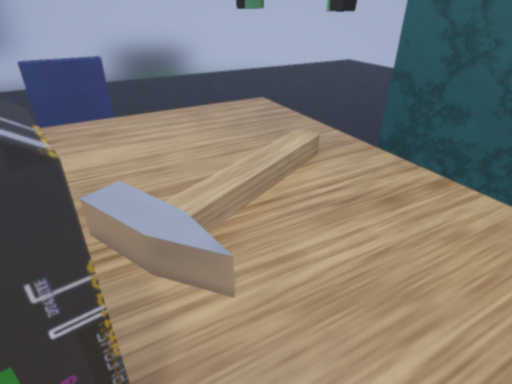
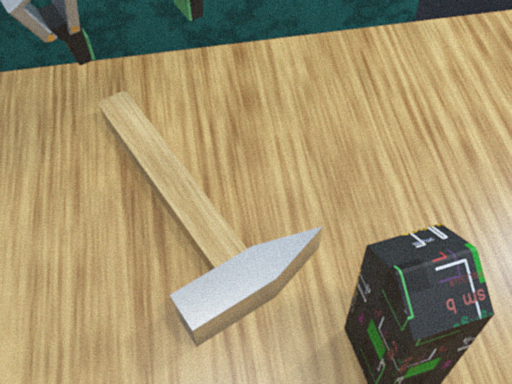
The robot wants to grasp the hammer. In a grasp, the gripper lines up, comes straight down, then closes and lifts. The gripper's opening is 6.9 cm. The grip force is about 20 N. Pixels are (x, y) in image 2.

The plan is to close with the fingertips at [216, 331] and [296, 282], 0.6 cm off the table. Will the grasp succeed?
No.
